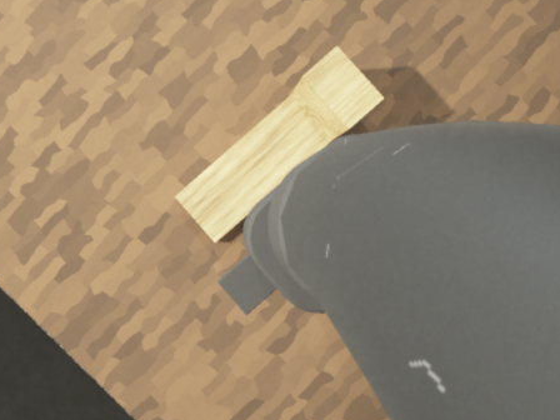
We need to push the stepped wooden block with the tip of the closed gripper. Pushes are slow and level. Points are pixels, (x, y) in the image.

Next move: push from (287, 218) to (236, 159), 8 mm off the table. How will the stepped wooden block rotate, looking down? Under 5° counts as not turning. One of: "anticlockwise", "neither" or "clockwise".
clockwise
